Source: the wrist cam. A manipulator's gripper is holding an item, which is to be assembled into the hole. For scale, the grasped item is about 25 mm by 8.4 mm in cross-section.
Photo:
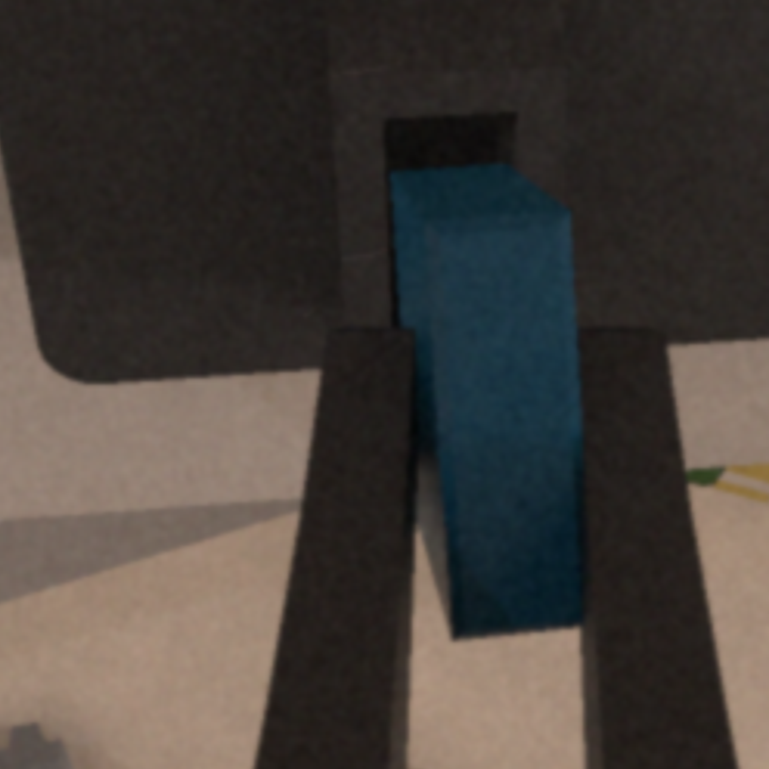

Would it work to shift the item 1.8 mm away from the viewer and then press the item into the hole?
Not yet. Tilt the item's tail end 4.8° to the left and 27.6° away from the viewer, pivoting on its leading end. Then make that move, and push it straight in.
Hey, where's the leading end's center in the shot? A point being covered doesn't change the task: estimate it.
(458, 336)
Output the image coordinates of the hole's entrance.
(452, 257)
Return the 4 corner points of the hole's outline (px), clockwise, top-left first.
(382, 118), (517, 111), (515, 380), (394, 388)
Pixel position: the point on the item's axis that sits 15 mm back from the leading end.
(484, 381)
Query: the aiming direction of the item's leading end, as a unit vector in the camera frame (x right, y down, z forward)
[-0.13, -0.11, 0.99]
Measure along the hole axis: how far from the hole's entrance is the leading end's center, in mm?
12.0 mm
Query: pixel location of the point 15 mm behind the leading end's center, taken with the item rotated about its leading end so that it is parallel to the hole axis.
(478, 479)
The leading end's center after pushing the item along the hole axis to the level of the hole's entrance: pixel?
(445, 239)
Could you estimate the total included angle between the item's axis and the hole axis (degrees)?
28.0°
